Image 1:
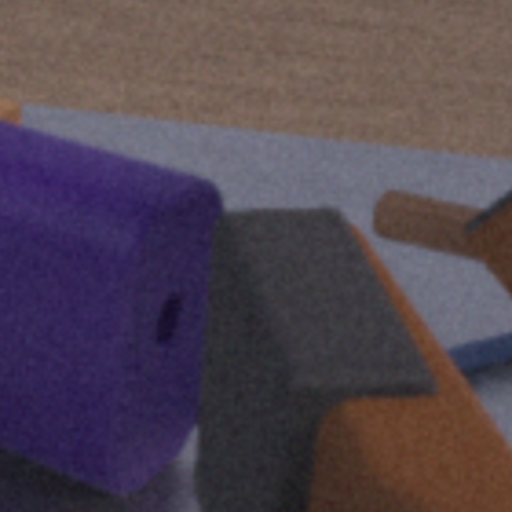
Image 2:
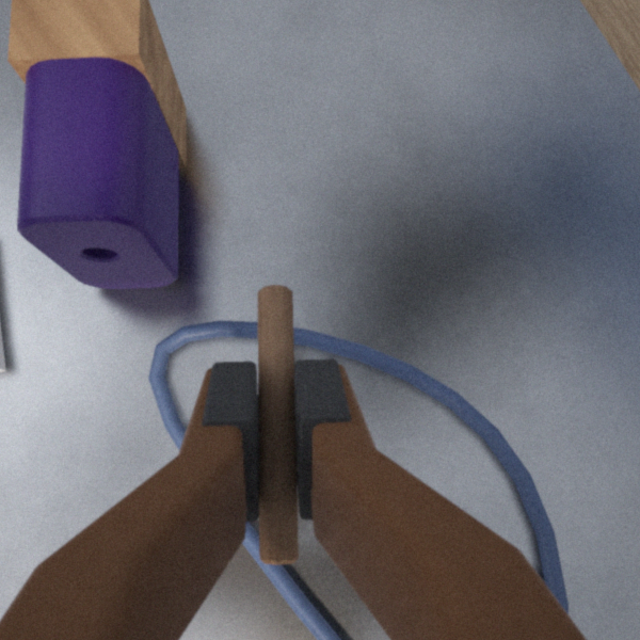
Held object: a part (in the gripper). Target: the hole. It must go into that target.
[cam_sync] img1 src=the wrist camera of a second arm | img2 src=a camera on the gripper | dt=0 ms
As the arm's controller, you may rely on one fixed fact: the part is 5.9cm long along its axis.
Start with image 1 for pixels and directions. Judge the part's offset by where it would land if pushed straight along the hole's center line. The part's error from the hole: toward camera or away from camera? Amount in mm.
Away from camera, 36.1 mm.

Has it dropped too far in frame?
No

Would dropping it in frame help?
Yes
